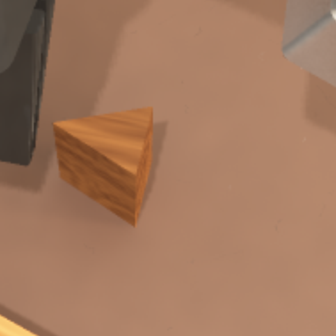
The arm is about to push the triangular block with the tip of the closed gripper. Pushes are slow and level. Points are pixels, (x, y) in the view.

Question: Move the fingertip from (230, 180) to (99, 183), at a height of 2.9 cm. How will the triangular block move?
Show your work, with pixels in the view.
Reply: In the view, it goes mostly left.
The center of mass is at (114, 162). Projected to the push's height, it's at (114, 149).
The push's line passes below the center of mass.
Pushing left, below the center of mass, turns it clockwise.
Answer: It slides, and turns clockwise by about 55° (seen from above).
